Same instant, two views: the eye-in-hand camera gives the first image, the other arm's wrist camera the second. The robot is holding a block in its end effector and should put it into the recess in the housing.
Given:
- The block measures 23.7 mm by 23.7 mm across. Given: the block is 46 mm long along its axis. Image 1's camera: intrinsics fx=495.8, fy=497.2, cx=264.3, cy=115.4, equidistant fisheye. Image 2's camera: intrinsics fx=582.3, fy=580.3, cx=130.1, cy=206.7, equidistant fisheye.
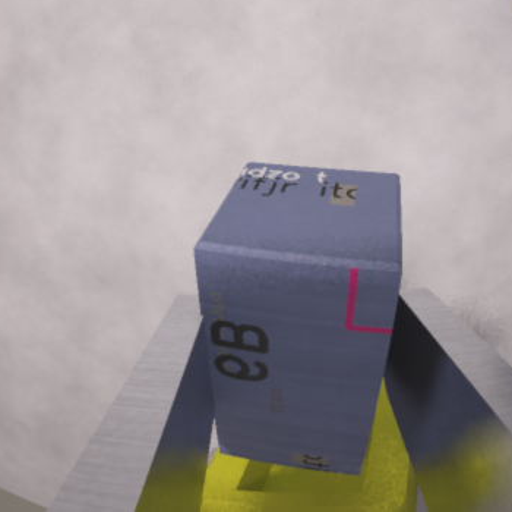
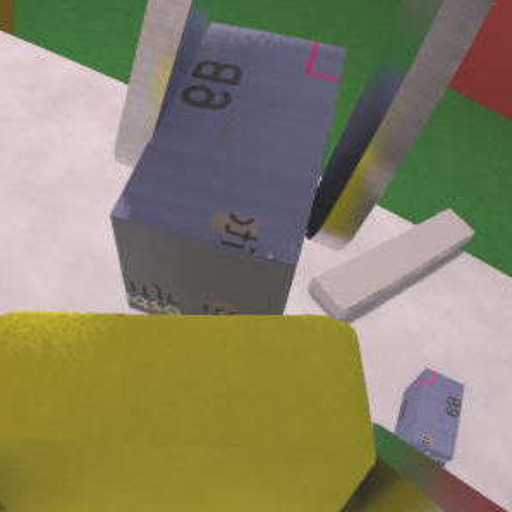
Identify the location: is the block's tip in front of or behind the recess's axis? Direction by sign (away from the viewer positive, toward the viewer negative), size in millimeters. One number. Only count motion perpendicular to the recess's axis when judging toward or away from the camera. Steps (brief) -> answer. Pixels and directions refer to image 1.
Image 1: tip at x=301, y=415, recess at x=310, y=448
Image 2: tip at x=198, y=293, recess at x=180, y=385
Let g be the gap along the axis, d the offset away from image 1's camera, and s the offset to the right in image 1
s ≈ 0.4 mm
In image 1 it looks 6.4 mm out along the axis: 0.72 g + 0.7 d = 6.4
In image 2 it looks 12.6 mm out along the axis: 0.87 g - 0.45 d - 0.19 s = 12.6
Solving: g = 12.6 mm, d = -3.8 mm
Final answer: -3.8
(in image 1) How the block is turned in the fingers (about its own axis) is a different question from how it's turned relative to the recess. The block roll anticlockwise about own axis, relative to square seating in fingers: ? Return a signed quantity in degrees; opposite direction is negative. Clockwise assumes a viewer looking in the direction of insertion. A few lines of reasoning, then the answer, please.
Across its tip, its midline runs from x=241, y=406 to x=361, y=423
Square in the fingers, that would run from x=239, y=416 to x=361, y=412
So it's rolled about 13° clockwise
Final answer: -13
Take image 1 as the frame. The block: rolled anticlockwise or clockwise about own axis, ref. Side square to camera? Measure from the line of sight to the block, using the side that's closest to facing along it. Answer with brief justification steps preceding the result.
Across its tip, its midline runs from x=241, y=406 to x=361, y=423
Square to the camera, that would run from x=240, y=412 to x=362, y=417
So it's rolled about 8° clockwise
Final answer: Clockwise
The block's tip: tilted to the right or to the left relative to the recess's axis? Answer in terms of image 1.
Left
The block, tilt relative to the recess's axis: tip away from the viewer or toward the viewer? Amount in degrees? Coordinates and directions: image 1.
Away, 16°
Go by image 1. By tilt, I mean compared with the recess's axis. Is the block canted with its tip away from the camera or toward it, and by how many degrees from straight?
Tip away from the camera, 16°
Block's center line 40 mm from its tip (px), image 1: x=309, y=240
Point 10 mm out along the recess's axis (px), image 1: x=298, y=414
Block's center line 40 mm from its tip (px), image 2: x=267, y=103
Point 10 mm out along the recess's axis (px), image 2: x=183, y=322
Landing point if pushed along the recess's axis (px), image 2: x=196, y=372
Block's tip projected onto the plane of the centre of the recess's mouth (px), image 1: x=316, y=459
